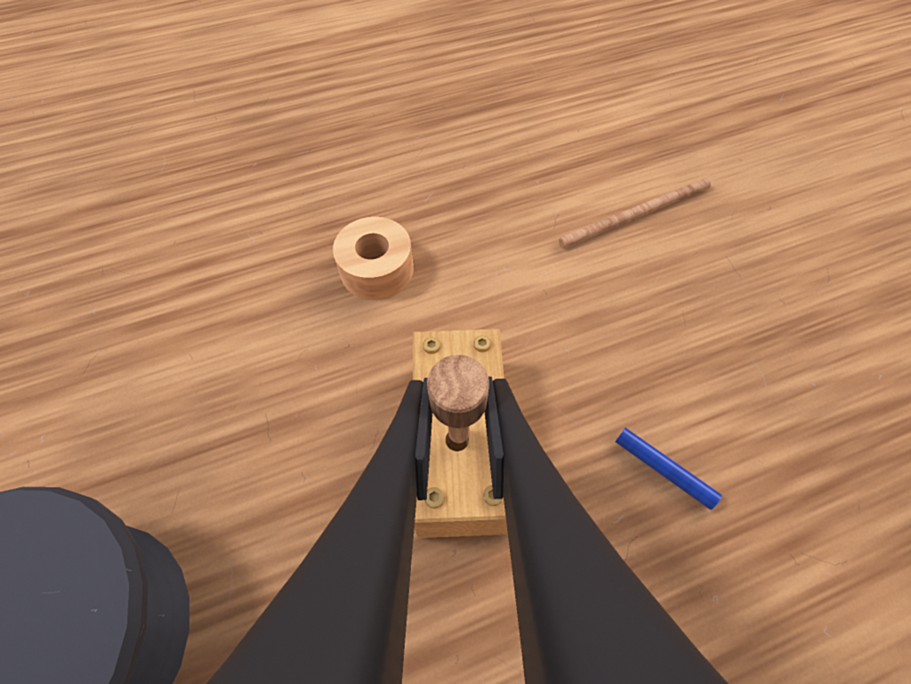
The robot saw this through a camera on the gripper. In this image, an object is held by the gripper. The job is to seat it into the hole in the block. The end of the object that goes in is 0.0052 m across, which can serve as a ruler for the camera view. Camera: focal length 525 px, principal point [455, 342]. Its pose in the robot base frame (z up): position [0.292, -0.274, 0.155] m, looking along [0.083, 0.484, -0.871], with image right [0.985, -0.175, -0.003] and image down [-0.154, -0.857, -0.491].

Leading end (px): [458, 432]
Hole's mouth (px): [457, 439]
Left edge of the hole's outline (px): [445, 439]
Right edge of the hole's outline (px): [469, 439]
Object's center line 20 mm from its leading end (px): [458, 408]
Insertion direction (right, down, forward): [0.00, 0.49, 0.87]
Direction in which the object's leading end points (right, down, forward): [0.01, 0.43, 0.90]
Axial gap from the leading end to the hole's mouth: 0.44 cm
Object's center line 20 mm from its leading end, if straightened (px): [459, 402]
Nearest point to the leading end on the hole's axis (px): [457, 434]
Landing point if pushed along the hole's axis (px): [458, 438]

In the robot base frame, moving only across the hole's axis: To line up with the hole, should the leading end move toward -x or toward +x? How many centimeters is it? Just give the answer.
0.05 cm -x

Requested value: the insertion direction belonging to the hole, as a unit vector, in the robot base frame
[0.00, 0.00, -1.00]

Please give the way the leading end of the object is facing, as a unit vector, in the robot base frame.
[0.02, 0.07, -1.00]

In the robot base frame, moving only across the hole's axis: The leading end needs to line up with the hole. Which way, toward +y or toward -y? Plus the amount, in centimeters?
0.02 cm -y

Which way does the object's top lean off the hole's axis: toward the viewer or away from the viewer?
Toward

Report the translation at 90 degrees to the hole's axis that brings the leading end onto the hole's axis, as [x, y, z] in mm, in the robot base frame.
[-0.5, -0.2, 0.0]
